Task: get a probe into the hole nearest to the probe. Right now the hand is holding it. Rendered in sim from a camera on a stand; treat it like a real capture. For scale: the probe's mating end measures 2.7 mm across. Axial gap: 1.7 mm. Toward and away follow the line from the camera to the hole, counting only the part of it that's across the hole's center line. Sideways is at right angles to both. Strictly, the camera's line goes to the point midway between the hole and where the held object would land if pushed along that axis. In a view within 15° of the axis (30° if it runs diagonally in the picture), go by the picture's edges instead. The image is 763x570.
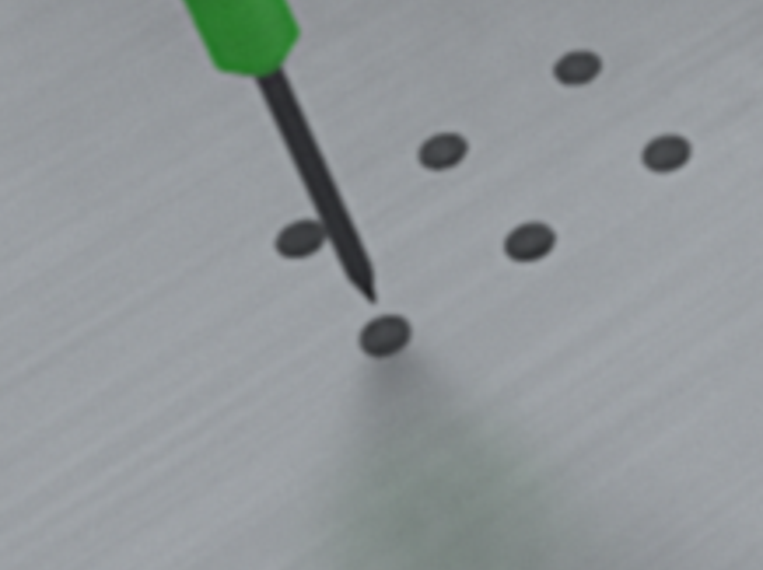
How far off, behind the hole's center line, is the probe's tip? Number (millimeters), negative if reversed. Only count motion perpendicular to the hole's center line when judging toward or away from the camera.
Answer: 2.8
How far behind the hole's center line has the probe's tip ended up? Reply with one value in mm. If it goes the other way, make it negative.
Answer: 2.8
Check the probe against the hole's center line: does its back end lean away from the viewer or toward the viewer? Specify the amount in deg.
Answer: 13 degrees away
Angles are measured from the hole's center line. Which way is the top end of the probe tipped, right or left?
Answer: It's tipped left.
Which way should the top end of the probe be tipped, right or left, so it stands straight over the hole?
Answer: It should be tipped right.
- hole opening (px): (385, 335)
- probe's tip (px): (374, 303)
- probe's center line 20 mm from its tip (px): (298, 138)
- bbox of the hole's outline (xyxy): [358, 314, 412, 357]
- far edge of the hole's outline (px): (377, 316)
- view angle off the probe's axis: 55 degrees
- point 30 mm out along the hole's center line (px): (302, 122)
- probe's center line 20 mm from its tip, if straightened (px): (320, 163)
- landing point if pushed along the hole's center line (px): (378, 314)
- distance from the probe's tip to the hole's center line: 2.8 mm
